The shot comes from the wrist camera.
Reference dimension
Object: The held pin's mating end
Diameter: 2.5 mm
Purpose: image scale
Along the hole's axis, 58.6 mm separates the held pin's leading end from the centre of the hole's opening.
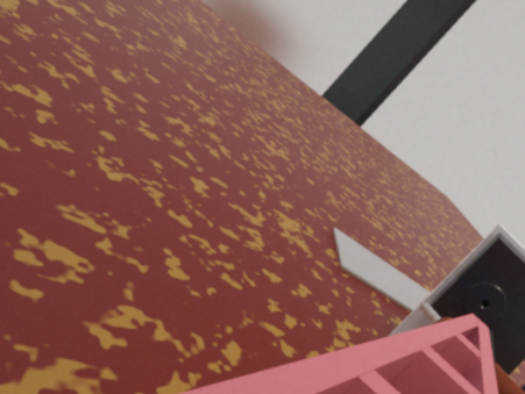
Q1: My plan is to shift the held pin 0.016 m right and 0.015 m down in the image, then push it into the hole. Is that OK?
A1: Not yet. Tilt the held pin's back end 23° left and 4° up in the image, pivoting on its tip. Then make that move, and guide it straight in.
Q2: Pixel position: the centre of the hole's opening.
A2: (485, 304)
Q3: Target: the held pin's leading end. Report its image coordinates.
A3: (420, 302)
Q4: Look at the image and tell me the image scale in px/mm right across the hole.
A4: 2.5
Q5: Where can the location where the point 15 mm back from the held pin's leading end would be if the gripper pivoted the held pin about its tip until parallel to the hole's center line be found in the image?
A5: (410, 317)
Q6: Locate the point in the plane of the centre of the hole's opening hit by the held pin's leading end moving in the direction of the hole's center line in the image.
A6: (444, 266)
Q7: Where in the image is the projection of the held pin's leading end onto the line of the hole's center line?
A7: (479, 357)
